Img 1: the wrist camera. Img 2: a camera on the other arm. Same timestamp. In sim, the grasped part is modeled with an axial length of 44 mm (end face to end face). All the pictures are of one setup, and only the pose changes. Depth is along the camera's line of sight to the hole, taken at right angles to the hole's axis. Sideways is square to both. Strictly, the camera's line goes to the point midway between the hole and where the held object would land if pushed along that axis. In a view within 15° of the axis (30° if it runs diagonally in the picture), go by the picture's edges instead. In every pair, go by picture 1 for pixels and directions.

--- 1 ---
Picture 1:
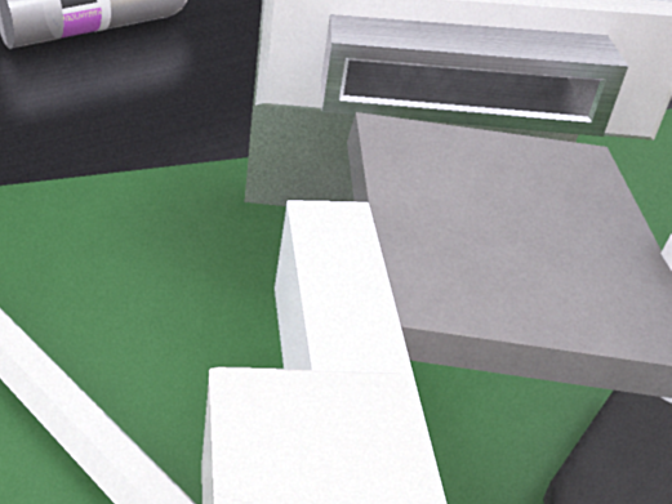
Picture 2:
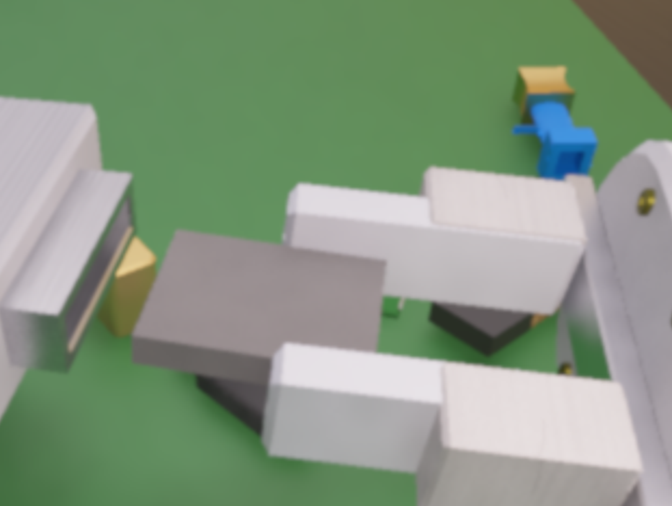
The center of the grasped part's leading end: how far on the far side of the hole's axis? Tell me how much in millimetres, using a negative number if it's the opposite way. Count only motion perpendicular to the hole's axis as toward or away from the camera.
3.7

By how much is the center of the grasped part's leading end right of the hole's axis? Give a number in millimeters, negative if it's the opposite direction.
-1.6

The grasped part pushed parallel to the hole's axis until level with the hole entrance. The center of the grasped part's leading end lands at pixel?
[464, 110]

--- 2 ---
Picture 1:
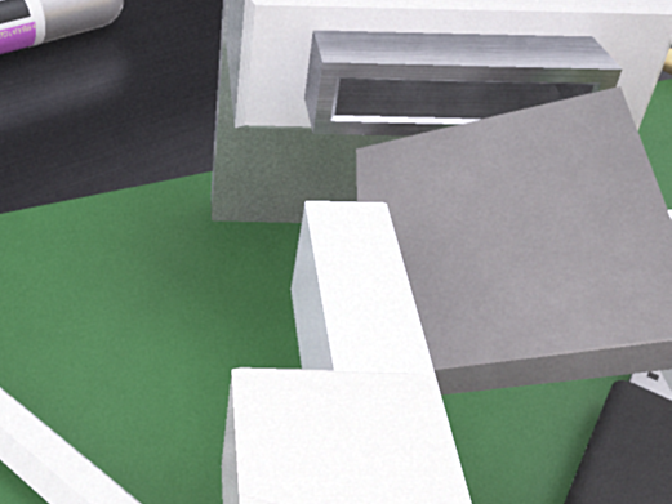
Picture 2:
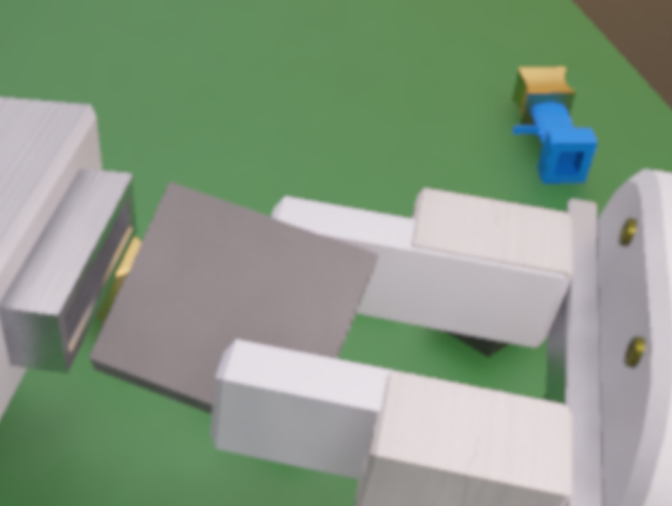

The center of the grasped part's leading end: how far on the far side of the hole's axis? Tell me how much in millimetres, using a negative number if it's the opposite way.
3.4

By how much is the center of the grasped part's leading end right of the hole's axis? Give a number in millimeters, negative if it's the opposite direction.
0.6

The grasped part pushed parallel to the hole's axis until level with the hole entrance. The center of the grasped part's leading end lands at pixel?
[475, 115]

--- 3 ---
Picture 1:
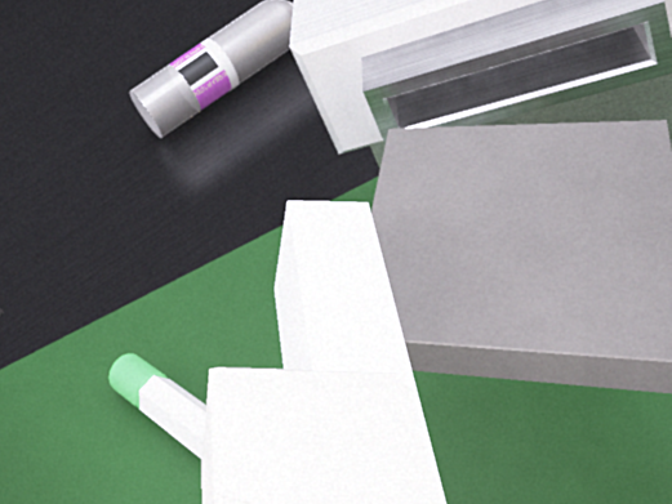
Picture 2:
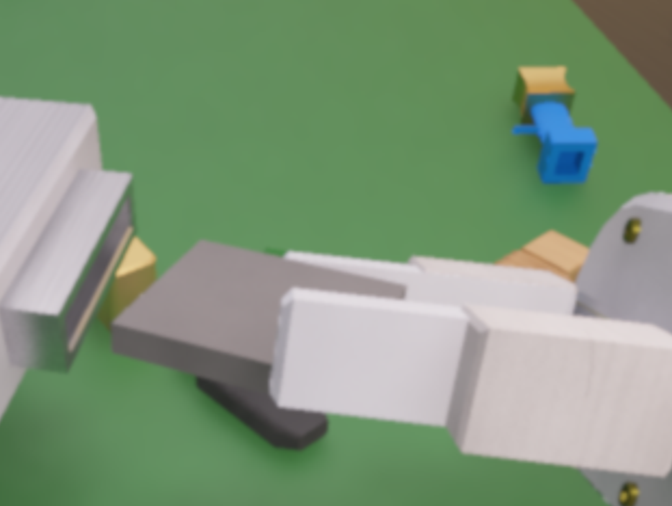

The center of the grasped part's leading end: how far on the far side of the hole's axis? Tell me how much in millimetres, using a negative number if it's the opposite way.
2.7

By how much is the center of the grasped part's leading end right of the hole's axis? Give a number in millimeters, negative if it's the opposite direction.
-1.5

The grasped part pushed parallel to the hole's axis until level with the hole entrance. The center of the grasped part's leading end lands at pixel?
[508, 97]

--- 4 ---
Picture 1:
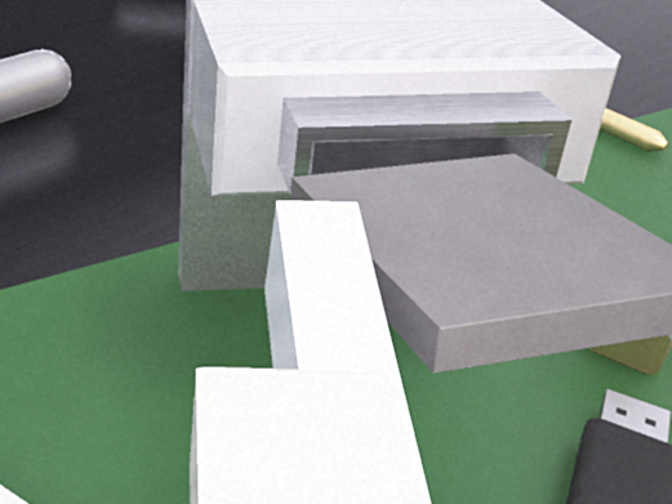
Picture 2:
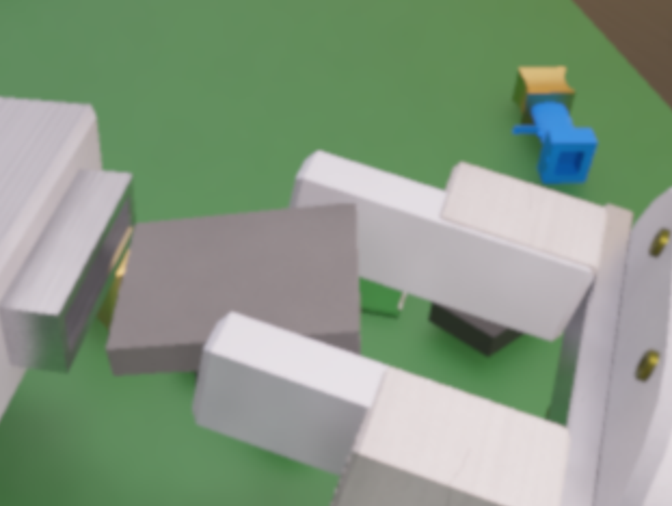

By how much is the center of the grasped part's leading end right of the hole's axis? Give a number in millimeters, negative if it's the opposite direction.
-5.7

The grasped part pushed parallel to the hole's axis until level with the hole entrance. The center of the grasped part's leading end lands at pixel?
[391, 161]
